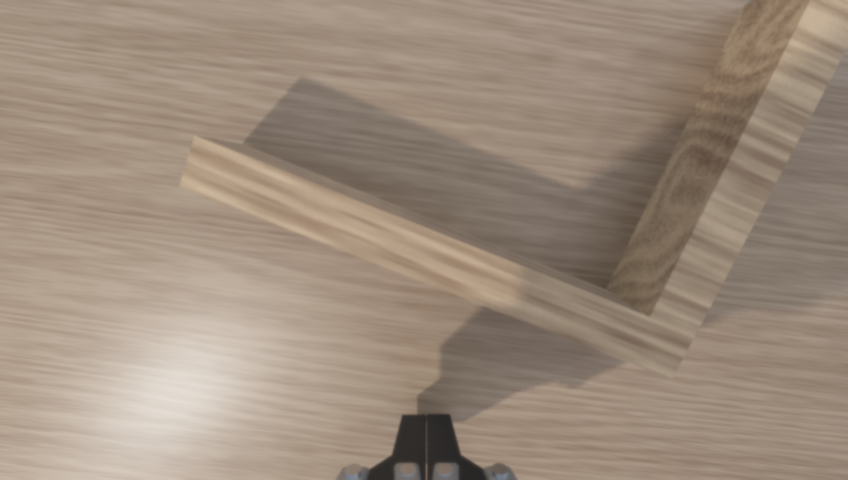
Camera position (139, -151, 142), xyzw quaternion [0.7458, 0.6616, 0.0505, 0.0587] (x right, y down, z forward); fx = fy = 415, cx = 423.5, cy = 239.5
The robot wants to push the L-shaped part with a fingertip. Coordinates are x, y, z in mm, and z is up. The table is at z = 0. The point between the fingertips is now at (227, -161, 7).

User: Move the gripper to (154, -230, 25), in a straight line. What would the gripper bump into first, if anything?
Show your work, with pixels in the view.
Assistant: Path of the gripper's tip: (426, 428) to (157, 261)
Height above the table: 7 mm to 25 mm
Nothing is in the way.
Answer: Nothing
